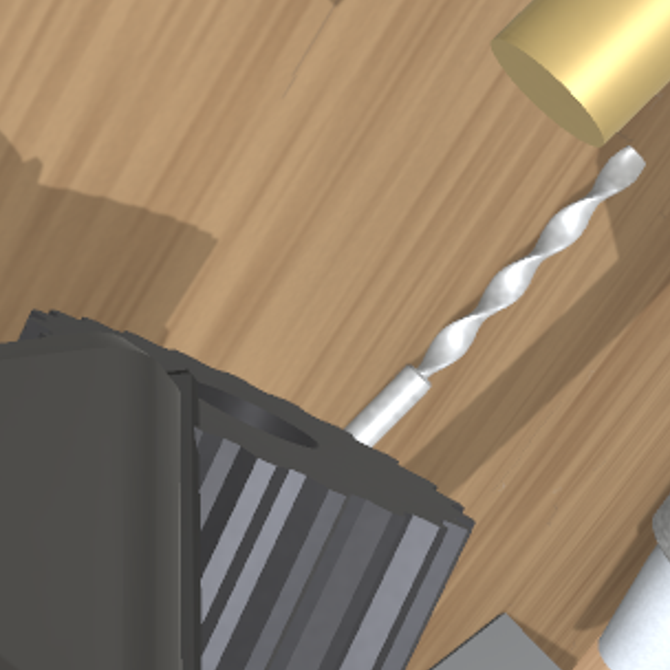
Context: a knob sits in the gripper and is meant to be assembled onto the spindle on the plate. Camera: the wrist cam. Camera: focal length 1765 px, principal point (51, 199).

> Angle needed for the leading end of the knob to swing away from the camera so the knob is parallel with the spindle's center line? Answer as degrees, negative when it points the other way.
7

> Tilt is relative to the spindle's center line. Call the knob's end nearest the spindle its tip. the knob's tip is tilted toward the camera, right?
yes

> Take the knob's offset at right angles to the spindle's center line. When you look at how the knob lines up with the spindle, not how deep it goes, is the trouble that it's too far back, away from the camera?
Yes

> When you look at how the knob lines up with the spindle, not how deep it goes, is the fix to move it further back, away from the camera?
No
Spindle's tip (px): (546, 93)
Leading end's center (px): (249, 413)
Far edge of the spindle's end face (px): (535, 104)
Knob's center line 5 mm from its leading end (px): (212, 492)
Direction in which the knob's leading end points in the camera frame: [0.41, -0.91, -0.07]
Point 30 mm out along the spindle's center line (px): (156, 472)
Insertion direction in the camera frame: [0.71, -0.70, -0.02]
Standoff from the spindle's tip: 24.1 mm
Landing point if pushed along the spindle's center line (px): (555, 115)
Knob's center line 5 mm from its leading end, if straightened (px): (186, 474)
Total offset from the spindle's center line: 2.8 mm
